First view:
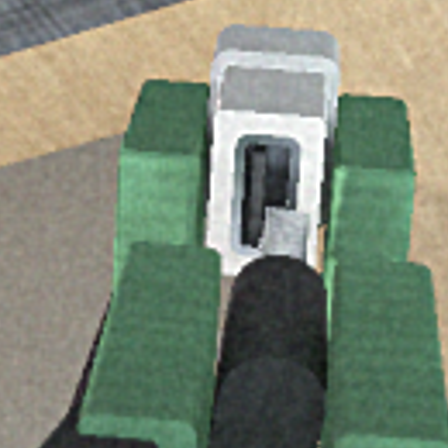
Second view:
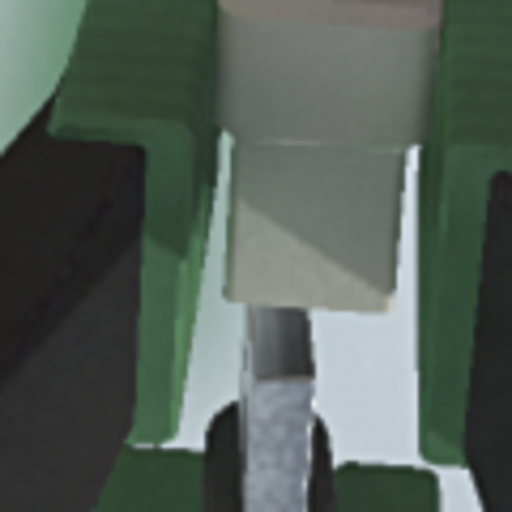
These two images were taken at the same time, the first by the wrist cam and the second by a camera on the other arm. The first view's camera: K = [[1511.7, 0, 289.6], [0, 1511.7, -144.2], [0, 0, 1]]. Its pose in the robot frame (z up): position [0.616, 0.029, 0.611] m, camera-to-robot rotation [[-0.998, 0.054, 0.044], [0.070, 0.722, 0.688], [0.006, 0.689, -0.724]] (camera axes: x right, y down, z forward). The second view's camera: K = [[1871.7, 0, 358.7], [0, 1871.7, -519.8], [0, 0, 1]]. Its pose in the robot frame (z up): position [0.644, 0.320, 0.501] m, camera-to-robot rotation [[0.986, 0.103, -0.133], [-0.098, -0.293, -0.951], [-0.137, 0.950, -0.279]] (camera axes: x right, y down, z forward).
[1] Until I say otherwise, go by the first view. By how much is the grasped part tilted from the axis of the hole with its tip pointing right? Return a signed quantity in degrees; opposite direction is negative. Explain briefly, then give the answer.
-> Tip at [277, 258]
30 mm back along its center line: [266, 427]
If it were straight, that would be at [265, 427]
The difference has a component of 1.4 px right
At about 11.3 px/mm, that's 1.4 / 11.3 = 0.1 mm
Its tail end leans asin(0.1 / 30) = 0° that way
=> 0
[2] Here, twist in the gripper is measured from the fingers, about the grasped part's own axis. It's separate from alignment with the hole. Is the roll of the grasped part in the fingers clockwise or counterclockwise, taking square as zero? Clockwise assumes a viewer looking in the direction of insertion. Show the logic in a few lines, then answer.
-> Across its tip, its midline runs from [257, 254] to [298, 262]
Square in the fingers, that would run from [256, 257] to [298, 260]
So it's rolled about 7° clockwise
=> clockwise
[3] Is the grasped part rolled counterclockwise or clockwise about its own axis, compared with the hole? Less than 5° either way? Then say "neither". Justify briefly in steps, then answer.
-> Across its tip, its midline runs from [257, 254] to [298, 262]
Matched to the hole, that would run from [256, 257] to [298, 260]
So it's rolled about 7° clockwise
=> clockwise
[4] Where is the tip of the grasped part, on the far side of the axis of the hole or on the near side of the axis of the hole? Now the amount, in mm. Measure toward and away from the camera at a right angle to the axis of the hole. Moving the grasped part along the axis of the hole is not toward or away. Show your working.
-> The first view: tip at [277, 258], hole at [264, 196]
The second view: tip at [280, 320], hole at [314, 222]
Let g be the gap along the axis, d the offset away from the first view's camera, and s the offset to the right in the first view
s ≈ 2.0 mm
In the first view it looks 6.3 mm out along the axis: 0.45 g + 0.89 d - 0.01 s = 6.3
In the second view it looks 6.9 mm out along the axis: 0.82 g + 0.57 d + 0.01 s = 6.9
Solving: g = 5.3 mm, d = 4.4 mm
=> 4.4 mm to the far side
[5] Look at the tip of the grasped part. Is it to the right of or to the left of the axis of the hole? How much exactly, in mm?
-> 2.0 mm right
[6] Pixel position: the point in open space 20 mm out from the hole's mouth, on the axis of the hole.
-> [255, 290]
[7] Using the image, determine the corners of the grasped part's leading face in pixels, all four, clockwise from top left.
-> [267, 204], [308, 212], [287, 311], [247, 303]
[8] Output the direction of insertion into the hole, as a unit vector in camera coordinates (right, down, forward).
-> [0.03, -0.24, 0.97]
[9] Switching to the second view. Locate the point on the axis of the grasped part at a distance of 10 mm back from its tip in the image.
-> [271, 437]
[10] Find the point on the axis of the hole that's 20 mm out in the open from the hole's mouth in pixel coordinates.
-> [297, 449]
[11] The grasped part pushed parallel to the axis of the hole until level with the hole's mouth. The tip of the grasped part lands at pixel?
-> [284, 259]
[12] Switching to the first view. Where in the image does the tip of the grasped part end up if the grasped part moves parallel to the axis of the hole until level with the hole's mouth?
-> [279, 235]
